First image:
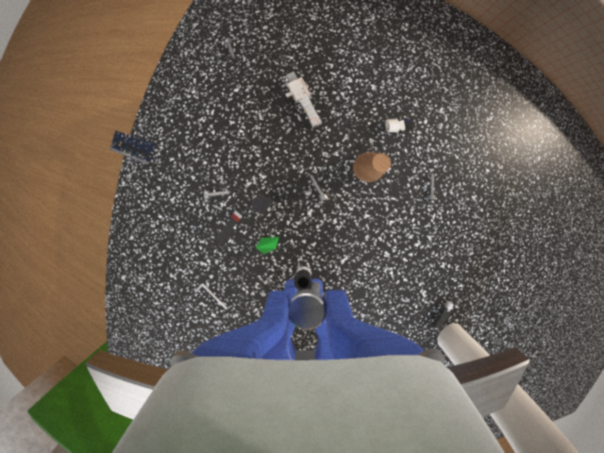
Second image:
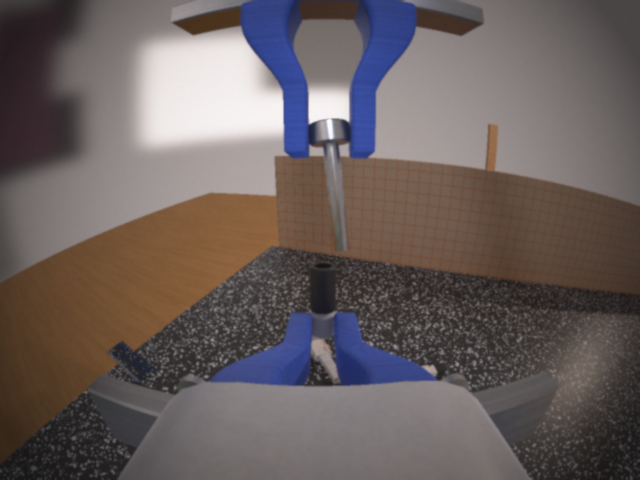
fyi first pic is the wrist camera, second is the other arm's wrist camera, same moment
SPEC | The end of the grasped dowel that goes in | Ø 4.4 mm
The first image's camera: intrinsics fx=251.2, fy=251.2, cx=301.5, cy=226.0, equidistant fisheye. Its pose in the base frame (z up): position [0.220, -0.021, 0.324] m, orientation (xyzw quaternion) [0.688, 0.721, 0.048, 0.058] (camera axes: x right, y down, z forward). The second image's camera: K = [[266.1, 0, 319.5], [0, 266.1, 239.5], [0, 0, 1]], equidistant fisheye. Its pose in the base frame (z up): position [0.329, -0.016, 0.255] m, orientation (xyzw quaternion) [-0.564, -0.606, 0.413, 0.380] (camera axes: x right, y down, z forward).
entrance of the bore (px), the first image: (303, 282)
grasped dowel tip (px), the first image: (315, 286)
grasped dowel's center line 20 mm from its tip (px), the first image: (311, 298)
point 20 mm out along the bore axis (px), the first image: (302, 294)
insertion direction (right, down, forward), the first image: [0.02, 0.01, 1.00]
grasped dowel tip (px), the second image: (341, 249)
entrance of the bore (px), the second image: (322, 265)
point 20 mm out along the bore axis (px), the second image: (322, 195)
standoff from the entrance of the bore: 5.1 mm
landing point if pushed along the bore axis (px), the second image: (341, 266)
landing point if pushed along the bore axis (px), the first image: (315, 284)

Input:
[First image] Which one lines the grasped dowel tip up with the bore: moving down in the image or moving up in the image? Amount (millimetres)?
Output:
0.6 mm up

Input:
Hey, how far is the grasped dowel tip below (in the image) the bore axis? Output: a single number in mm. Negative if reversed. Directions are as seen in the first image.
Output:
0.6

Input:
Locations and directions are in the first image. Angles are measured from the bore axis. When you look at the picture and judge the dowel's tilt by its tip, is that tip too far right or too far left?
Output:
The tip is too far right.

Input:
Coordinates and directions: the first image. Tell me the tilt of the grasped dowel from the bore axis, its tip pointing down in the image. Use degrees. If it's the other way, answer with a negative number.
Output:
1

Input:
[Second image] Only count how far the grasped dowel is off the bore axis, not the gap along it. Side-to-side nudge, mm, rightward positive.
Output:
-5.3 mm
